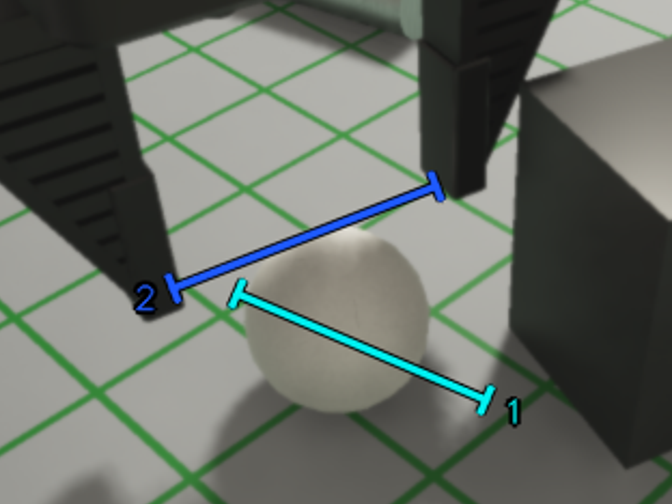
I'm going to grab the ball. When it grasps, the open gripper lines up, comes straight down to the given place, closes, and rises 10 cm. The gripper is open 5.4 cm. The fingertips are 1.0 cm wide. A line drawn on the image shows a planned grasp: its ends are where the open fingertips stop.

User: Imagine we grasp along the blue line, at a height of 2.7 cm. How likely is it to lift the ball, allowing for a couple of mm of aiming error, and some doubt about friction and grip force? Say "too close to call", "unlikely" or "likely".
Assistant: unlikely
